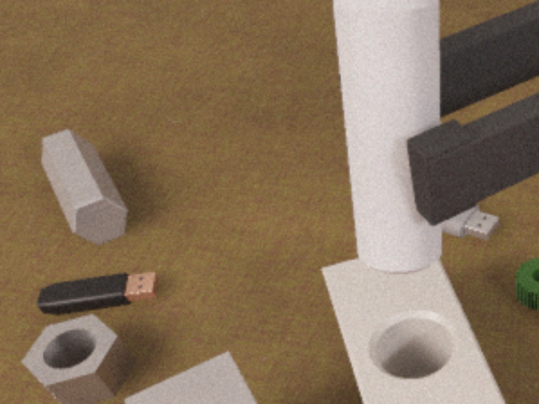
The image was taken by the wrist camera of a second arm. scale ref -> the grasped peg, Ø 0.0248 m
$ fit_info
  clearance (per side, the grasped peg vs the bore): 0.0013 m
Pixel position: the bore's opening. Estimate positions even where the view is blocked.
(413, 343)
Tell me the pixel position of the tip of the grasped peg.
(400, 257)
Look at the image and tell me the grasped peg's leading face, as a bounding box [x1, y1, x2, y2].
[365, 241, 435, 274]
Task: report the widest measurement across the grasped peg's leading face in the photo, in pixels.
69
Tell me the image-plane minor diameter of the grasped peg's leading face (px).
33
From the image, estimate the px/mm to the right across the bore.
2.9
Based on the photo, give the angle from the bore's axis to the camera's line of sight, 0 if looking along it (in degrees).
41
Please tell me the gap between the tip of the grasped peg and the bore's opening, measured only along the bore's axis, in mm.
39.7
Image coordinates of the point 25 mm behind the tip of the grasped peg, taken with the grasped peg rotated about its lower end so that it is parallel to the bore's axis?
(387, 187)
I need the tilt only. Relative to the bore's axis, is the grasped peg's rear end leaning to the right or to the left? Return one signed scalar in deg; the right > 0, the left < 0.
7
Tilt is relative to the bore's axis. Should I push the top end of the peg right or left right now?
Left
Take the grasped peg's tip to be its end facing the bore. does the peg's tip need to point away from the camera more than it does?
yes
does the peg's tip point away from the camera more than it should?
no
